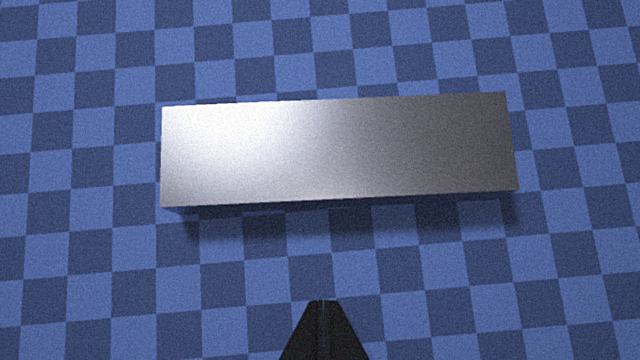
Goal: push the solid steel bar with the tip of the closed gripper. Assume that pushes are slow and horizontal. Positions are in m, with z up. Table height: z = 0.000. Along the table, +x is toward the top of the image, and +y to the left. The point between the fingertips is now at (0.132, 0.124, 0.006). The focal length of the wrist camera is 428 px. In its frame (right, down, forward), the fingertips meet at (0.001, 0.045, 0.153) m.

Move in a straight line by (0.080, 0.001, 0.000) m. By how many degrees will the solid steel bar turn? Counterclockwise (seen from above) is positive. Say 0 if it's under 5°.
-31

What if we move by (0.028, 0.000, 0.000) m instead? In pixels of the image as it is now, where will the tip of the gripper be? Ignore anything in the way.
(323, 227)

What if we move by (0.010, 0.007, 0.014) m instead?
(303, 279)
